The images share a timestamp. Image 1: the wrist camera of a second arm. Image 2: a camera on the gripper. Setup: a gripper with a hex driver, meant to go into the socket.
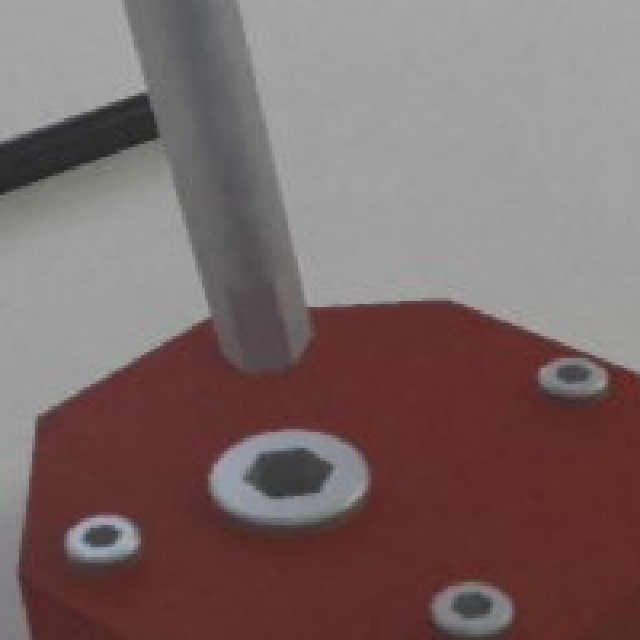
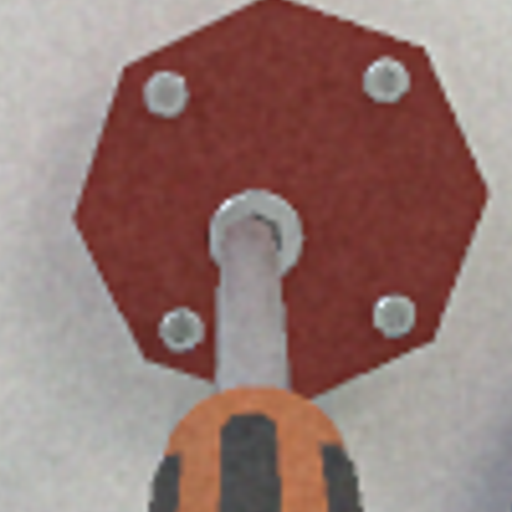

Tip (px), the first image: [268, 347]
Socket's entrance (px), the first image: [288, 473]
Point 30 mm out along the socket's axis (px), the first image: [268, 166]
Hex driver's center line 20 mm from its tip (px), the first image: [220, 157]
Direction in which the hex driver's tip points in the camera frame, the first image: [0.18, 0.62, 0.76]
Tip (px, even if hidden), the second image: [248, 240]
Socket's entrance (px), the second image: [256, 239]
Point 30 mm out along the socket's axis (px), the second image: [272, 274]
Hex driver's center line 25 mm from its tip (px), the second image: [250, 310]
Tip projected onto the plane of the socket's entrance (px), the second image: [243, 228]
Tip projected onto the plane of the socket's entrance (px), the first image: [276, 458]
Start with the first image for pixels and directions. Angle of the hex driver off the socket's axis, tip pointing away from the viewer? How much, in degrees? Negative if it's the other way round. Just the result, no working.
9
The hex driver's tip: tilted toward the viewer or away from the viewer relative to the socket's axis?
Away
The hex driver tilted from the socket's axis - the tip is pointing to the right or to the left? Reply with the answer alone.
Right
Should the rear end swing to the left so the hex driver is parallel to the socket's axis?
No
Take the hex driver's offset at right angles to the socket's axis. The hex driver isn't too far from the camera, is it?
Yes, it is.
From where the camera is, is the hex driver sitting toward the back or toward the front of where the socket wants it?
back
